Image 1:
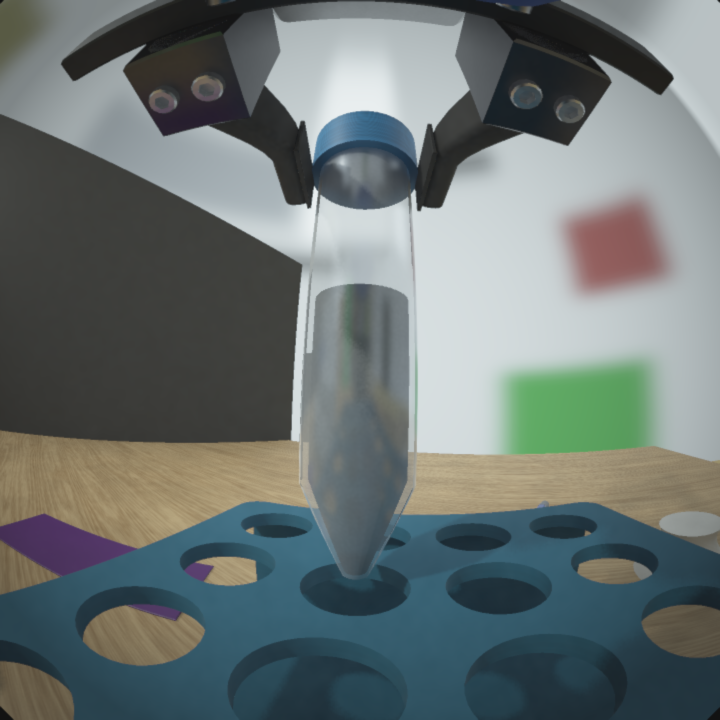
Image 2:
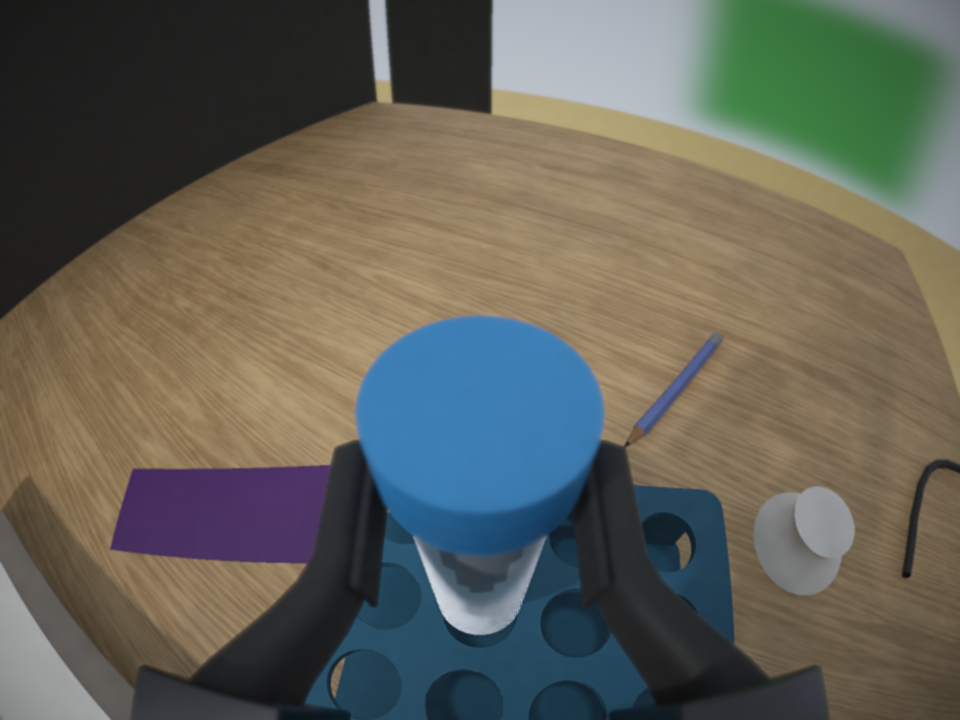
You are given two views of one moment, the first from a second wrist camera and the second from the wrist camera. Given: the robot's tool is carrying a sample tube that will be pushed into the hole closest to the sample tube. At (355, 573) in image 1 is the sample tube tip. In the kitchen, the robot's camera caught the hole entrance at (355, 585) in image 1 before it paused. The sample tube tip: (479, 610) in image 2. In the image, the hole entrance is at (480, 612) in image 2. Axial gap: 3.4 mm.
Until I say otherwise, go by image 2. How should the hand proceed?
It's lined up and straight, so slide it straight in.

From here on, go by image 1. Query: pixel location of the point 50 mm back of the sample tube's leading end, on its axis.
(360, 350)

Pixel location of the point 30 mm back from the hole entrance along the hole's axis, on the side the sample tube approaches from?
(358, 461)

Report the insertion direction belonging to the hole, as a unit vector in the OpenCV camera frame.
[-0.02, 0.98, -0.18]

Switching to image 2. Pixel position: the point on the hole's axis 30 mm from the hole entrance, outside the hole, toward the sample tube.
(480, 590)

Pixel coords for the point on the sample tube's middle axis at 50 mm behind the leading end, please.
(479, 564)

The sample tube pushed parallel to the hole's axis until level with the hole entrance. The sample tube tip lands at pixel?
(479, 612)

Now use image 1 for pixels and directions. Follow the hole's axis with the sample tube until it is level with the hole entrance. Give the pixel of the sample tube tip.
(355, 585)
